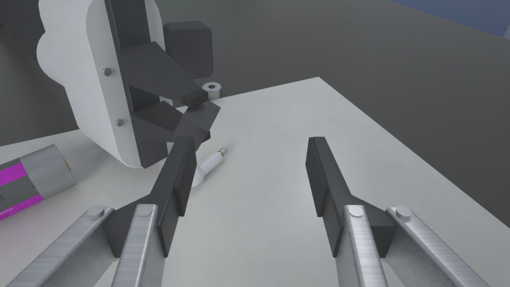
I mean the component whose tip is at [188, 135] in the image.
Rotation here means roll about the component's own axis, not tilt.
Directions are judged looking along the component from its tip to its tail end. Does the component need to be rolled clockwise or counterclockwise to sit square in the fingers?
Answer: Counterclockwise
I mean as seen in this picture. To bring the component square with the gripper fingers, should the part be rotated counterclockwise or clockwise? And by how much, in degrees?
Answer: Counterclockwise, 29°
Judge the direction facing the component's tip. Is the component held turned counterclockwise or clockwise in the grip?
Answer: Clockwise
